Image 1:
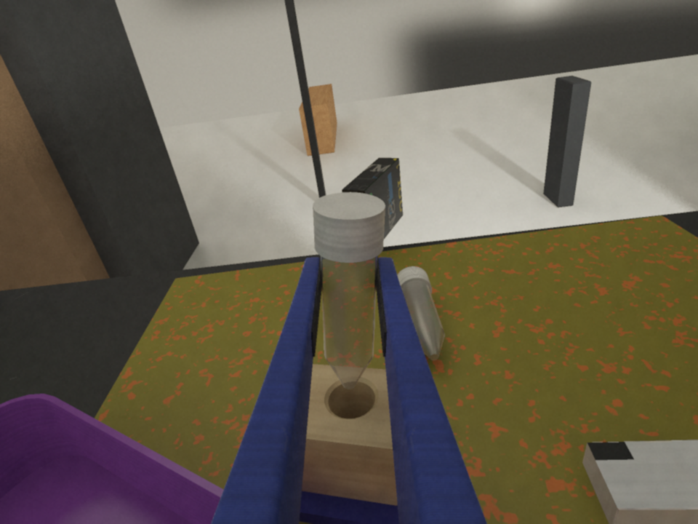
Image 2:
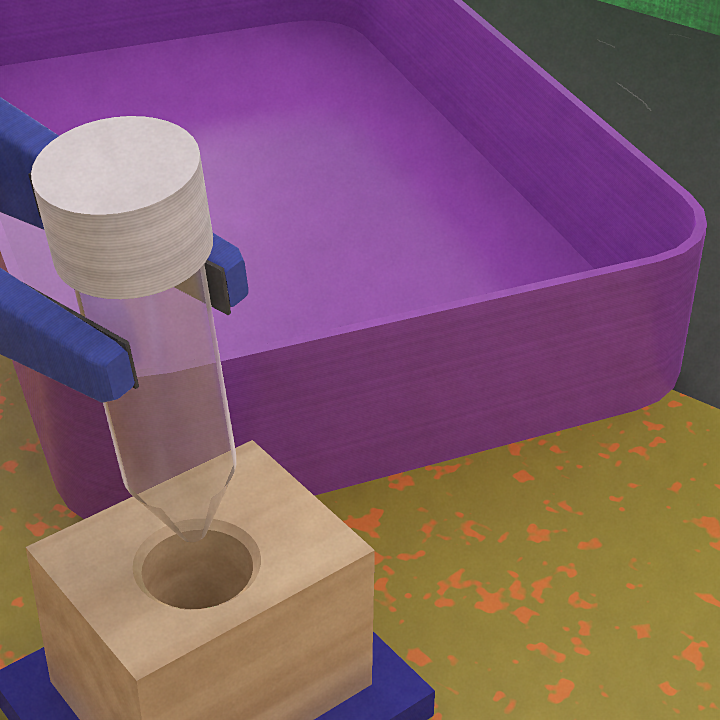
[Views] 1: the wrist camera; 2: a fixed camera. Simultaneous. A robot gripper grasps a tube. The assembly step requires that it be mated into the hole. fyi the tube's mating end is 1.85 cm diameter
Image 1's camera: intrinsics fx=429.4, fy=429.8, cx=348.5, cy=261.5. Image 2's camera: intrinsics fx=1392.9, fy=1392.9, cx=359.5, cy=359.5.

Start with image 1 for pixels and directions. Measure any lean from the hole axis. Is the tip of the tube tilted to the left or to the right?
The tip is tilted to the left.
